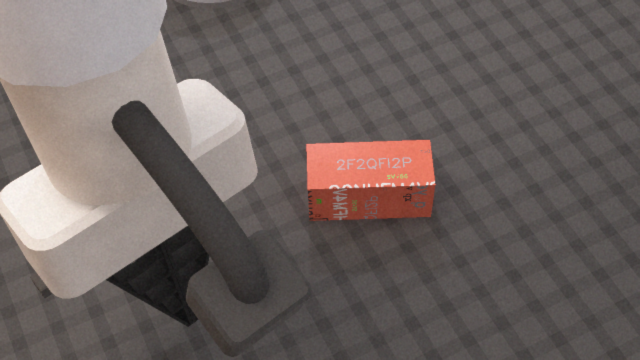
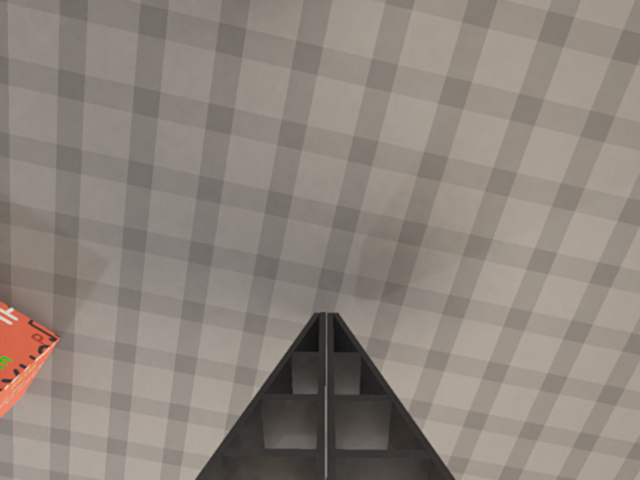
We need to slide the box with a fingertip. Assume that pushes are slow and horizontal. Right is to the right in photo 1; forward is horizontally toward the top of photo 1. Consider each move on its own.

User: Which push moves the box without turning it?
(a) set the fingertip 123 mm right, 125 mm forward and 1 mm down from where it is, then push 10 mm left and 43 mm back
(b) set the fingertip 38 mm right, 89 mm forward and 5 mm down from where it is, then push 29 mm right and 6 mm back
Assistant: (b)
